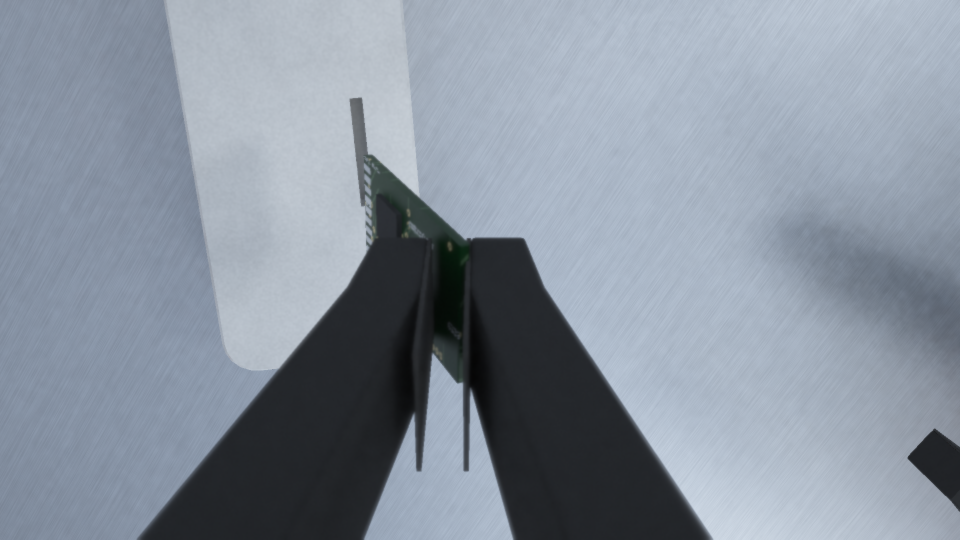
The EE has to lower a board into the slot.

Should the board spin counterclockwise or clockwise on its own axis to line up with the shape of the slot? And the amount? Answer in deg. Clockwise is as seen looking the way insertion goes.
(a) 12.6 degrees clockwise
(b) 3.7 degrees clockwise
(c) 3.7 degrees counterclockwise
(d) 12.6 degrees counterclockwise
c
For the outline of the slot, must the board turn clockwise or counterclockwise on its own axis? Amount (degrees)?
counterclockwise, 3.7 degrees
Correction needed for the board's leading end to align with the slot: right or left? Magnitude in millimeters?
left, 1 mm
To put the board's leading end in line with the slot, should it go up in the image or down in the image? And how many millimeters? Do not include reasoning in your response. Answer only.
up, 4 mm
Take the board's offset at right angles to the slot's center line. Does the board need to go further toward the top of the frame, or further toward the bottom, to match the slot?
Further toward the top
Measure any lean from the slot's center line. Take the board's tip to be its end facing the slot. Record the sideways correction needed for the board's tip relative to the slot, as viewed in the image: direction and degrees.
Right, 16.0°
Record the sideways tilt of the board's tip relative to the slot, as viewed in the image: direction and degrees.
Left, 16.0°
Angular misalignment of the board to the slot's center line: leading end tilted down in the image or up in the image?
up
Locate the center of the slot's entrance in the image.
(361, 153)
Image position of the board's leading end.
(369, 213)
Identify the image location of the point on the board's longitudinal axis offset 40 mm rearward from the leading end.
(449, 300)
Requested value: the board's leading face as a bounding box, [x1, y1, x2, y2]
[363, 153, 374, 269]
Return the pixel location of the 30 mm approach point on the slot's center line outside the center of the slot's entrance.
(364, 189)
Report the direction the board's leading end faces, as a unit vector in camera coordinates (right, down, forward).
[-0.40, -0.38, 0.83]
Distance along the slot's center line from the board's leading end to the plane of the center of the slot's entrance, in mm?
Unclear when looking along the axis: probably 24 to 46 mm. A look from the side would help.
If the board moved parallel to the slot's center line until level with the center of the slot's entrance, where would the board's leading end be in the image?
(364, 169)
